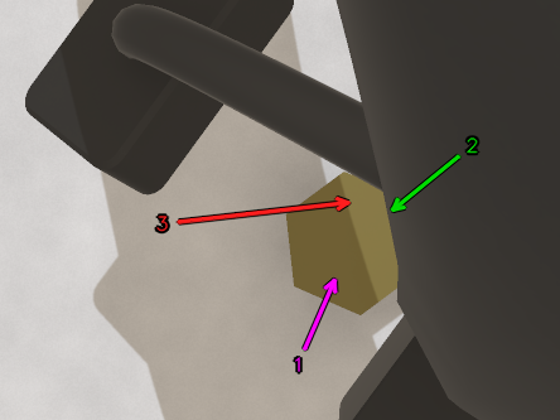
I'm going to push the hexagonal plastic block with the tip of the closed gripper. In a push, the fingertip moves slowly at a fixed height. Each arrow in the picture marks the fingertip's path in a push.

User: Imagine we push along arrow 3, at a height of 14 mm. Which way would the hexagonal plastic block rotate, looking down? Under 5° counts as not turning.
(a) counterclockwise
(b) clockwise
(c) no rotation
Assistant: b
